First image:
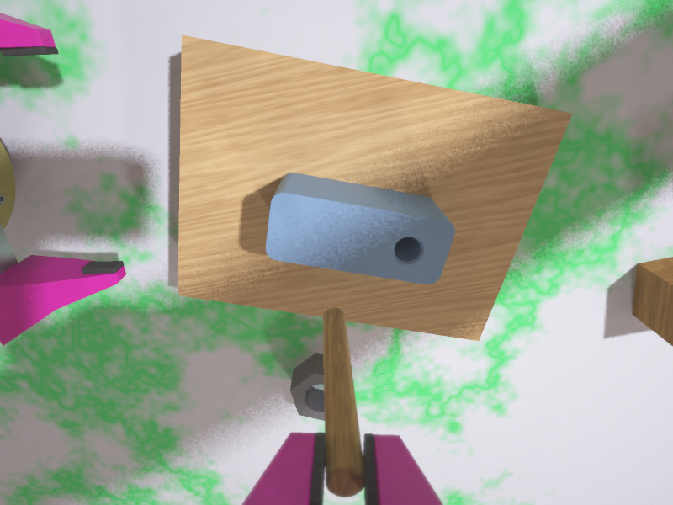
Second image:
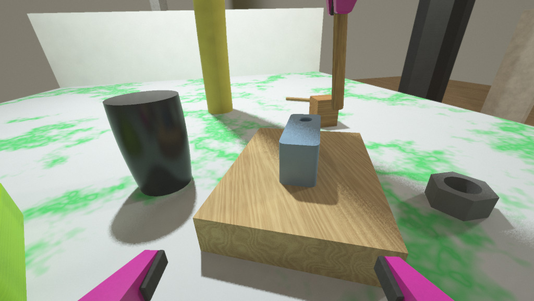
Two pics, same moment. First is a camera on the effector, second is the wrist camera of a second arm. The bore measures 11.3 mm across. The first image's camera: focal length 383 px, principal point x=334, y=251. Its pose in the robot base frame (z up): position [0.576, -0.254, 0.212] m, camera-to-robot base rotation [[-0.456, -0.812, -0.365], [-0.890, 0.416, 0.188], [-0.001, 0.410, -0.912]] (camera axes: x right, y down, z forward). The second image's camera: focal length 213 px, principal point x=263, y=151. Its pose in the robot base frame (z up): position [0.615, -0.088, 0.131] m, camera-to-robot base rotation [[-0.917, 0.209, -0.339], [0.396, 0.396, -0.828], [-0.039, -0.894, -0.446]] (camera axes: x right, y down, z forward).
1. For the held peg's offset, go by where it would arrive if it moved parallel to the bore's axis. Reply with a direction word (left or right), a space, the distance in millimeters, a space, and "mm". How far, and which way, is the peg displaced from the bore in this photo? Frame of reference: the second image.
right 25.8 mm

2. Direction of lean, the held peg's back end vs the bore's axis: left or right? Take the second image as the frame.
left

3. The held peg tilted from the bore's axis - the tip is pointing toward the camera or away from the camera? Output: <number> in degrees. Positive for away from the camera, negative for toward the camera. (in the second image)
-1

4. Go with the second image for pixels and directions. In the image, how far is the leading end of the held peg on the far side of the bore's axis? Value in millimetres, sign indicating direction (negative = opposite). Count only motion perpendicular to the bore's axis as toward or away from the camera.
-26.3

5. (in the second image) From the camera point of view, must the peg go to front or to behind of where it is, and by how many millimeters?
To behind, 26.3 mm
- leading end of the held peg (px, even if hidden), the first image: x=333, y=316
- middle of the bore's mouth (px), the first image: x=407, y=250
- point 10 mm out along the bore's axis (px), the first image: x=412, y=260
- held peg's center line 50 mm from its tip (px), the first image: x=340, y=409
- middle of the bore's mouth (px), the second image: x=305, y=119
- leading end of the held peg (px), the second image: x=337, y=108
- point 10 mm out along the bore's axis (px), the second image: x=305, y=108
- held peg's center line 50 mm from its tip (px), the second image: x=339, y=35
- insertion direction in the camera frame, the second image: [0.04, 0.89, 0.45]
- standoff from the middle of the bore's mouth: 18.1 mm
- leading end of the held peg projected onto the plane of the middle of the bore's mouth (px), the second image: x=334, y=130
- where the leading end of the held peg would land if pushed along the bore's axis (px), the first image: x=334, y=293
